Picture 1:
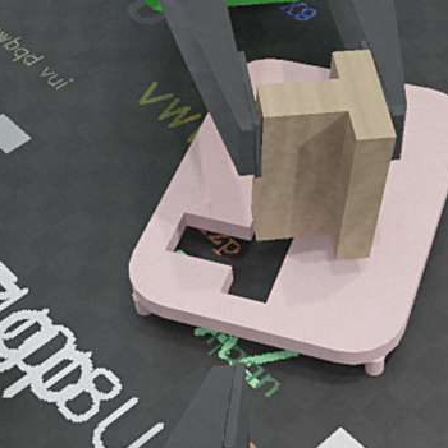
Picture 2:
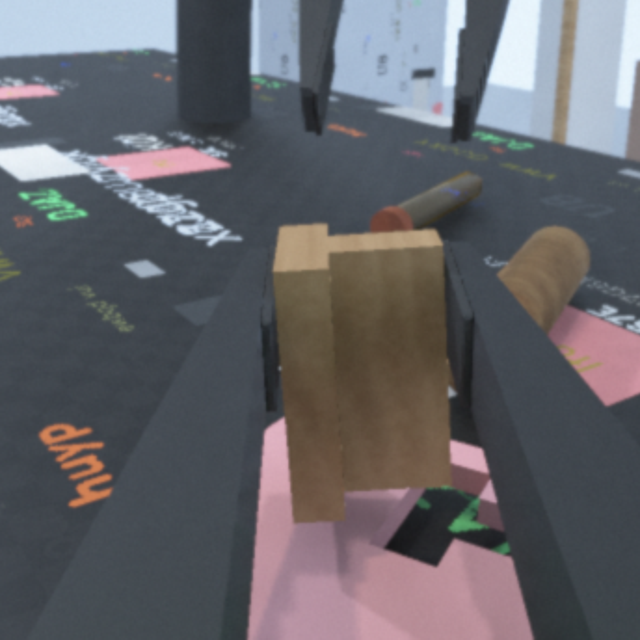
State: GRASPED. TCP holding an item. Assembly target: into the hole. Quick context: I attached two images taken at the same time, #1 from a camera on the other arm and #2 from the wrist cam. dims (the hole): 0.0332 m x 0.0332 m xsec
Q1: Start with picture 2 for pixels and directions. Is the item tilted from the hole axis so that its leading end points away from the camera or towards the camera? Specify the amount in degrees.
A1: towards, 2°

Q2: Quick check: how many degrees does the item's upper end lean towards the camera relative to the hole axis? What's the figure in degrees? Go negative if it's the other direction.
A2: -2

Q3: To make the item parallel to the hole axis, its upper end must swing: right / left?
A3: right

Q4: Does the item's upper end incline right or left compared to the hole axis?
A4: left

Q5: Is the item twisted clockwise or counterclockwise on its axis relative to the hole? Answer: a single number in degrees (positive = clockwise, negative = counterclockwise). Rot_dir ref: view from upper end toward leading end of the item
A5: -28

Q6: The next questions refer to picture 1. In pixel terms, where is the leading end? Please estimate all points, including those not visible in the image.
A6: (306, 220)

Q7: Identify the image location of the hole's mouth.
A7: (229, 244)

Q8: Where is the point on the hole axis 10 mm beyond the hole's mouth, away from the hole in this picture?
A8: (226, 220)

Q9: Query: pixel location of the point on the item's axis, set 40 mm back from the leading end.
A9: (319, 115)

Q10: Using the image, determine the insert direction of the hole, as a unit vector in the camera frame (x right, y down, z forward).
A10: [0.03, 0.58, 0.81]

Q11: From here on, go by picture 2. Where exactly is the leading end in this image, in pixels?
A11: (371, 475)

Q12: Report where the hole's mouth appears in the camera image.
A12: (483, 522)

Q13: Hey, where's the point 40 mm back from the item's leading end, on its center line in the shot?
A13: (359, 275)

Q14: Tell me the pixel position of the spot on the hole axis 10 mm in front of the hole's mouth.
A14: (487, 476)

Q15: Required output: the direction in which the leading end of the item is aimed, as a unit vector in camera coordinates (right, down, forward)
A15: [0.07, 0.97, 0.22]

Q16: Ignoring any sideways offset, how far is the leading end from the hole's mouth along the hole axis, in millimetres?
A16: 8.2 mm

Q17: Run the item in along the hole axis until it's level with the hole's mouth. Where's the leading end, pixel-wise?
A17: (369, 512)

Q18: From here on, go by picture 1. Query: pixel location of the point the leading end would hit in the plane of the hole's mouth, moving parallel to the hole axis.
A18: (306, 239)

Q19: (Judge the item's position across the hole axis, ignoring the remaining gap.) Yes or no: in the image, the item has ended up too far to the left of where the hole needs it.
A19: No

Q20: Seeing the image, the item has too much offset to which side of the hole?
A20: The right
